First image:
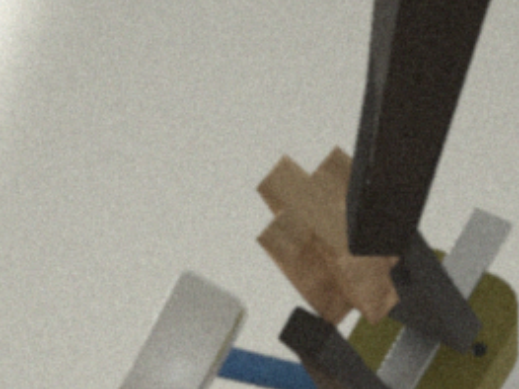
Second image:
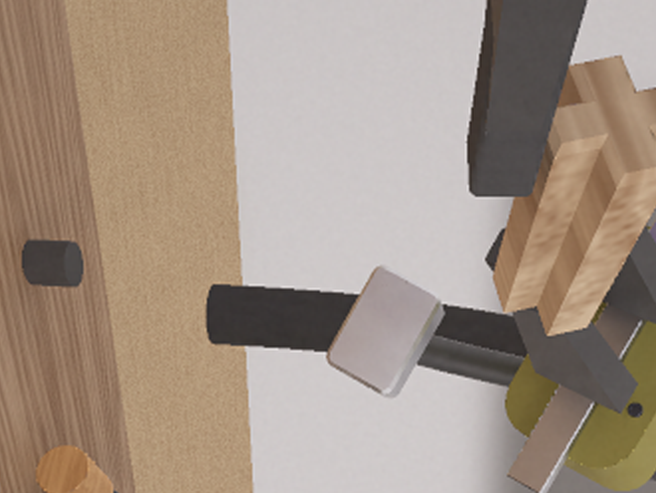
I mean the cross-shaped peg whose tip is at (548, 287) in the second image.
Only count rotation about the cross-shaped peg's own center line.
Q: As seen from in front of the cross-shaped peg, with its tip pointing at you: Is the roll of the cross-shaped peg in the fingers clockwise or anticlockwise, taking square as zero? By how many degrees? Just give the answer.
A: 14° clockwise
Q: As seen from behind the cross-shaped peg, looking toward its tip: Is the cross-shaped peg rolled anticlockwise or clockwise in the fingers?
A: anticlockwise
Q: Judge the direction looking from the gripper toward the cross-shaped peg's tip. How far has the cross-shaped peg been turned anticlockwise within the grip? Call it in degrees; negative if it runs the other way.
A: 14
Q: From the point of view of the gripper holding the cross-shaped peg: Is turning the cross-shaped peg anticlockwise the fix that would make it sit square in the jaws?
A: no
